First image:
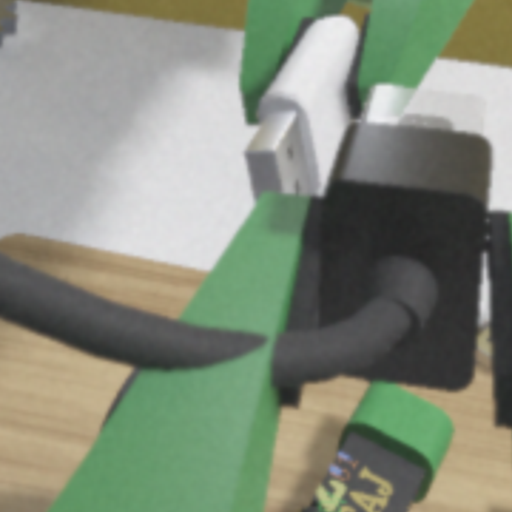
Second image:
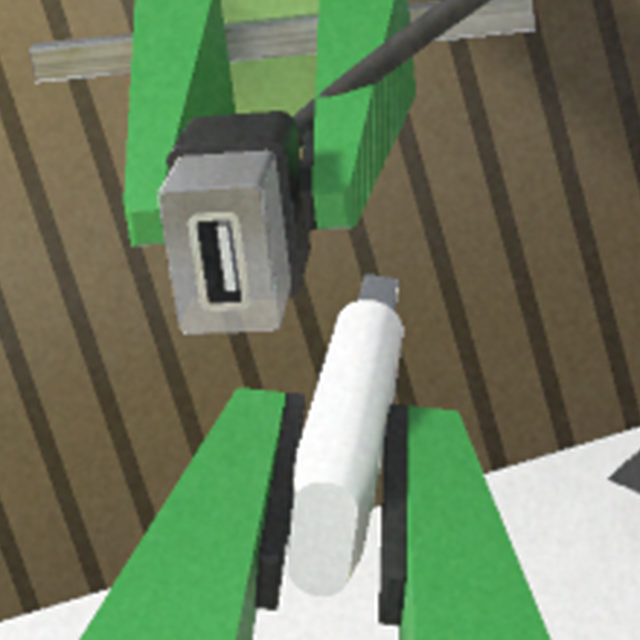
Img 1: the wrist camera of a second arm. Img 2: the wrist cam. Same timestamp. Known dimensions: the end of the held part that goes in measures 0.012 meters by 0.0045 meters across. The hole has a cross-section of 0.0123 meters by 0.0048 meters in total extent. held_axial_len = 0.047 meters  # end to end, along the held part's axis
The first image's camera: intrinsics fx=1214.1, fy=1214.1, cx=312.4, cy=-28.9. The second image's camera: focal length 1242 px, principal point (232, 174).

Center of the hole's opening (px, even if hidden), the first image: (423, 166)
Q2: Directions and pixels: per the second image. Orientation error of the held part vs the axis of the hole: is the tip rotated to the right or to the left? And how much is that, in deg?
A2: Right, 3 degrees
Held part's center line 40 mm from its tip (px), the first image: (334, 71)
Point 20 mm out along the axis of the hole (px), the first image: (436, 97)
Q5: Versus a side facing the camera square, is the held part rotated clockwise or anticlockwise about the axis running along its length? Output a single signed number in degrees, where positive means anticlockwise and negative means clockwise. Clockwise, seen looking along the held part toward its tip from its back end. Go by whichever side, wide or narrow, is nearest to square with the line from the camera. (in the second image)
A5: +5
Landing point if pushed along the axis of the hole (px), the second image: (378, 307)
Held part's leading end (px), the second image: (376, 316)
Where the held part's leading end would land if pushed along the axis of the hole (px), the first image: (262, 201)
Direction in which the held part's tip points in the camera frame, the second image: [0.22, -0.37, 0.90]
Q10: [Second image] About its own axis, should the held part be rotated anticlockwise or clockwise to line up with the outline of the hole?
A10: Anticlockwise
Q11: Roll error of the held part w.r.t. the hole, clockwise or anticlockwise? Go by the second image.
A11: Clockwise
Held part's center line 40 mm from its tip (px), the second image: (331, 499)
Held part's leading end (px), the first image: (266, 191)
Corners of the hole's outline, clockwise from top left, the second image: (195, 221), (230, 219), (242, 302), (208, 303)
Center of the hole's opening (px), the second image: (219, 262)
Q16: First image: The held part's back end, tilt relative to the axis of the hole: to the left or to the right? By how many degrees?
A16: Right, 4 degrees
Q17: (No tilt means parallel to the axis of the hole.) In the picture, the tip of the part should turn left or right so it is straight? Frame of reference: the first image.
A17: right
